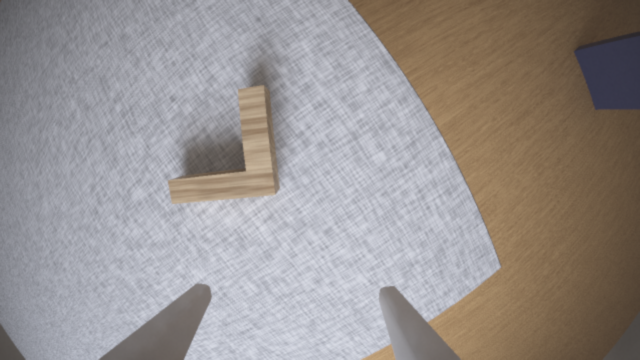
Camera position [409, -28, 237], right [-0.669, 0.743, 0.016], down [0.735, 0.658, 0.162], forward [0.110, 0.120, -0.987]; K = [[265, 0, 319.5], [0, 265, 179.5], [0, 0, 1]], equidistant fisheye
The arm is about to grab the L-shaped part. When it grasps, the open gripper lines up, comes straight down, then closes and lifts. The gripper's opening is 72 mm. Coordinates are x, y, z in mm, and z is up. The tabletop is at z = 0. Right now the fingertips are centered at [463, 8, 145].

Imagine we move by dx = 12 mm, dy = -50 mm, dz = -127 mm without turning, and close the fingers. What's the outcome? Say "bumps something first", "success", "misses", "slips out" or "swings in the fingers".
bumps something first

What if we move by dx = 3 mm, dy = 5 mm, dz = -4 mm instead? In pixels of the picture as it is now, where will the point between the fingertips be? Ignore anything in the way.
[299, 301]

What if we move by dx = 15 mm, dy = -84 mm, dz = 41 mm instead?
[54, 214]
